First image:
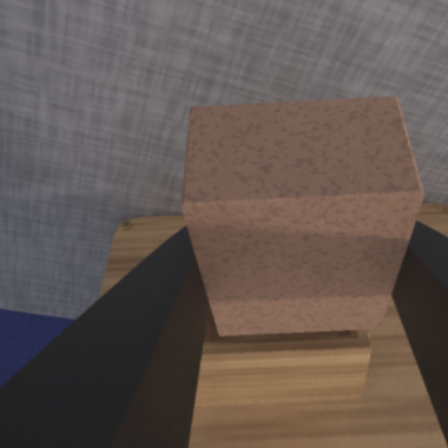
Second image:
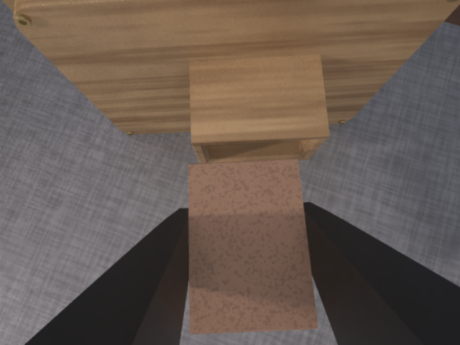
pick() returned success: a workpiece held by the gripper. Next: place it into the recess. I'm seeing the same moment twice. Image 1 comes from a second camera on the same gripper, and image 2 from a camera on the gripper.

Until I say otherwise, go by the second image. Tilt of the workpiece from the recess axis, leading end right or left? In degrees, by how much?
0°
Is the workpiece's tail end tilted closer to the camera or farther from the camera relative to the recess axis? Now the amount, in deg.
closer, 6°
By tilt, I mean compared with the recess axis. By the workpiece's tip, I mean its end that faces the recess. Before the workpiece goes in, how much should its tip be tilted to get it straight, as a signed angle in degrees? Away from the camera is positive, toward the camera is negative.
-6°
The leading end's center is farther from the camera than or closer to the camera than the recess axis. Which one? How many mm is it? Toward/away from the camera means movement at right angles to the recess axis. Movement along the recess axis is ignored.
closer, 5.2 mm
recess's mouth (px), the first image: x=271, y=295
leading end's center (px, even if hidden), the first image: x=296, y=289
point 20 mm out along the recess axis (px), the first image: x=269, y=258
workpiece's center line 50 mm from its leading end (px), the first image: x=297, y=192
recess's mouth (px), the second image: x=256, y=152
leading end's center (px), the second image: x=242, y=171
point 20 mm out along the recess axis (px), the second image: x=259, y=193
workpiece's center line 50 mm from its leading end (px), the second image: x=249, y=283
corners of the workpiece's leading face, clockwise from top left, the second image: x=189, y=163, x=296, y=158, x=286, y=177, x=197, y=182
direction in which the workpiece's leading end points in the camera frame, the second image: [-0.04, -0.95, 0.31]
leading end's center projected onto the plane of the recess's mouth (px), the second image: x=241, y=150
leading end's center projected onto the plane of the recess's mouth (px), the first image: x=296, y=306
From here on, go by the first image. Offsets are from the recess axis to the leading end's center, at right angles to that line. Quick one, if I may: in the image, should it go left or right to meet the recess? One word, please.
left
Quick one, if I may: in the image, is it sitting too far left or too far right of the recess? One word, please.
right
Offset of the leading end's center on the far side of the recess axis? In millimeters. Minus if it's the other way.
-4.6
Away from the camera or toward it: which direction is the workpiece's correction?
Away from the camera.
